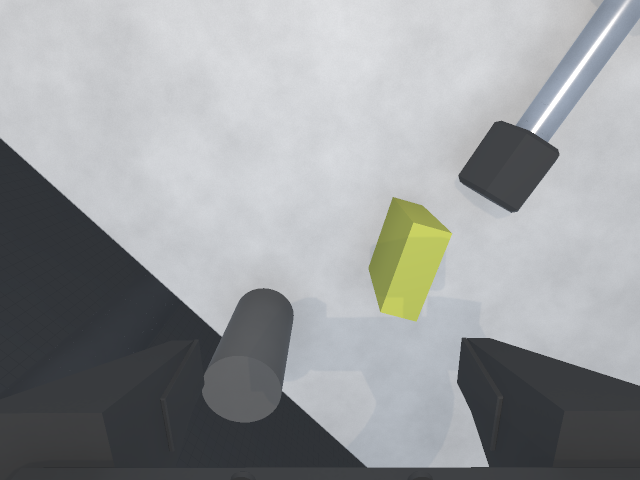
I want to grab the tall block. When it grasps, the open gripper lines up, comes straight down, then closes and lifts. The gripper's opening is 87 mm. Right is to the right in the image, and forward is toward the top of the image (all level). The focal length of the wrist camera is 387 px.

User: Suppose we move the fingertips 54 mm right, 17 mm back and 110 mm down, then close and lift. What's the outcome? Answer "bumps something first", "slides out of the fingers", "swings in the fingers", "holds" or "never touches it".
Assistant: never touches it
